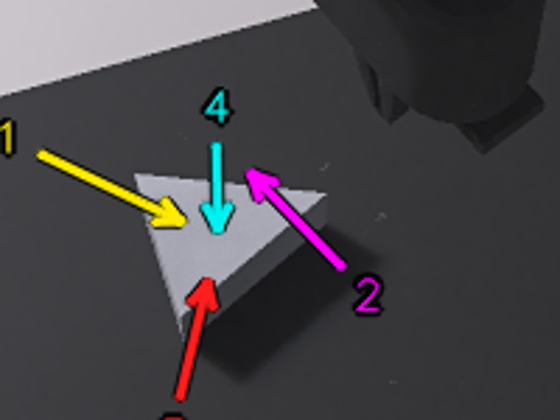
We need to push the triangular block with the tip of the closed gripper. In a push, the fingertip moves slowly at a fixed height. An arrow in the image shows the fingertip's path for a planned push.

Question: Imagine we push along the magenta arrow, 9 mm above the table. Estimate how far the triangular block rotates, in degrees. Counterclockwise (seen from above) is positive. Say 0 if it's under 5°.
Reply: 49
